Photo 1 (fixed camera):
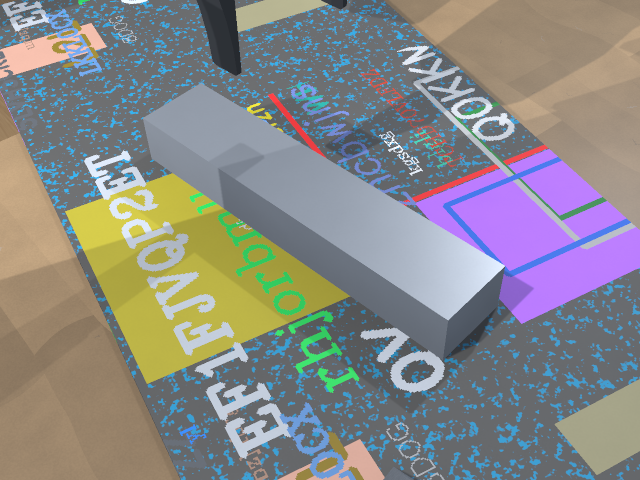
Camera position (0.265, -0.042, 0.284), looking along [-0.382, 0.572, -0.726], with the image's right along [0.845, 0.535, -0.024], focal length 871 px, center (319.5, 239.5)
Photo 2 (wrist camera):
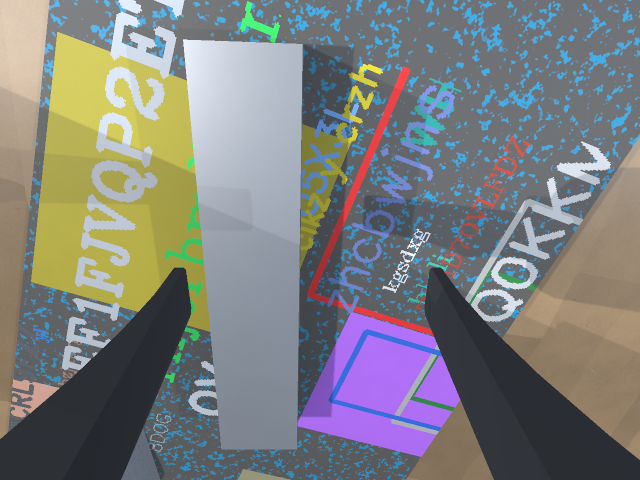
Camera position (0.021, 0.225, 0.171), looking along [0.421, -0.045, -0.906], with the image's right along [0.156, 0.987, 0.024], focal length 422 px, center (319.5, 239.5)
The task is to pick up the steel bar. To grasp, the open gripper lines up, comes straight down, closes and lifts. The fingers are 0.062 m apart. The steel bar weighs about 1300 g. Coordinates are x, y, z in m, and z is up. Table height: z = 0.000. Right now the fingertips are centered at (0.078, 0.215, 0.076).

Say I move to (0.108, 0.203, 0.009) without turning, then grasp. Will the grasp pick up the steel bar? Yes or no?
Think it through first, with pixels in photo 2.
Open fingertips: (221, 270) and (364, 270)
Their height above the table: 0.009 m
Way in: a finger hits the steel bar at (215, 301).
Answer: No

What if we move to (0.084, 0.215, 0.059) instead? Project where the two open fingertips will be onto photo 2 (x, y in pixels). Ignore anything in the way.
(208, 275) and (413, 275)

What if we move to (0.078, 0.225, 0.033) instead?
(248, 219) and (423, 219)

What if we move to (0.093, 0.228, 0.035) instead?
(265, 259) and (435, 259)

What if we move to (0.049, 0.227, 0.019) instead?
(242, 129) and (416, 130)
